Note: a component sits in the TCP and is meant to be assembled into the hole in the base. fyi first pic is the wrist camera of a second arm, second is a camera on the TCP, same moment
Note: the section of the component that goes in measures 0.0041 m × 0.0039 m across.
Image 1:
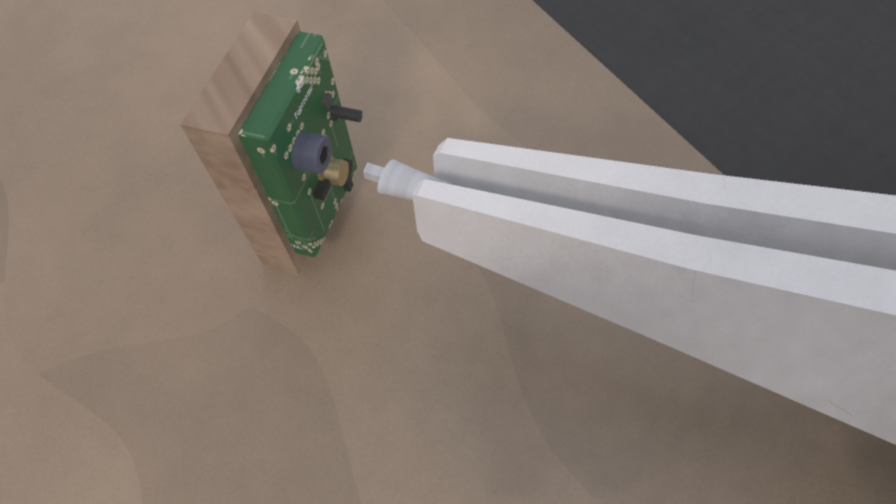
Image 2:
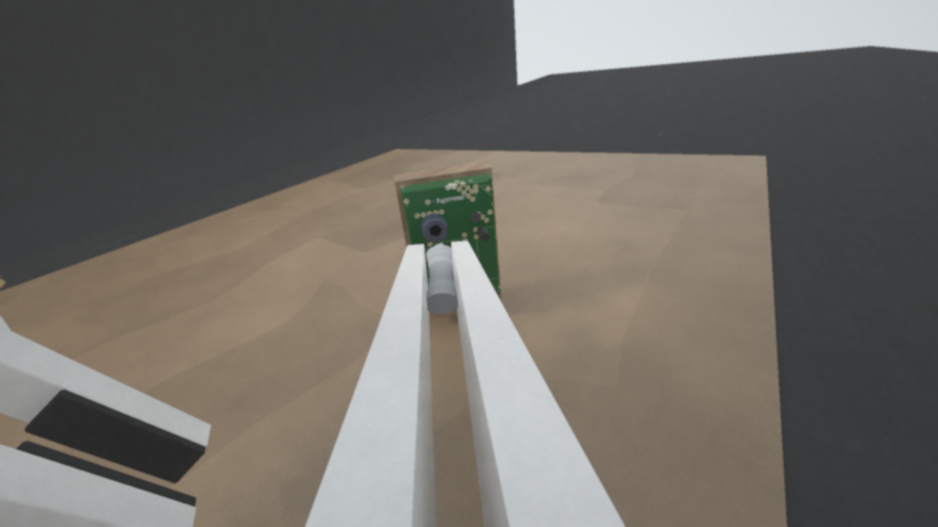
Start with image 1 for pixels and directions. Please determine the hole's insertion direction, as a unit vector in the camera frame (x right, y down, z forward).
[-0.96, -0.22, 0.18]

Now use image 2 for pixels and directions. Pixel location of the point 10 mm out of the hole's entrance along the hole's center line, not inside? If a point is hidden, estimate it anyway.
(438, 241)

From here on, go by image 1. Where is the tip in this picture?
(367, 169)

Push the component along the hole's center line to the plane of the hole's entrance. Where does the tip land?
(326, 161)

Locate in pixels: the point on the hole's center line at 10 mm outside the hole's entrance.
(362, 163)

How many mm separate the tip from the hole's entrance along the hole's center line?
11 mm

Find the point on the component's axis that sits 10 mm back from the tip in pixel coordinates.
(403, 181)

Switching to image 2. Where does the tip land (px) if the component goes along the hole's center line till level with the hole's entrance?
(436, 236)

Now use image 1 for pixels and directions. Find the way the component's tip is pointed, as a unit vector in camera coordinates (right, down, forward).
[-0.92, -0.32, 0.23]

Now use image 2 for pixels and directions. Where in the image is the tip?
(440, 248)

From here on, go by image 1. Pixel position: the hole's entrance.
(324, 155)

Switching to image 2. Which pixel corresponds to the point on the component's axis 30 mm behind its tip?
(441, 290)

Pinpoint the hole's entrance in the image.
(435, 231)

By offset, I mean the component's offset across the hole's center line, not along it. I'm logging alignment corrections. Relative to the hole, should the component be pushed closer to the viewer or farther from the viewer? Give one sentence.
It should be pushed closer to the viewer.

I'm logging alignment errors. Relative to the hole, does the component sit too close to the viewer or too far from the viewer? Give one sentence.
It sits too far from the viewer.
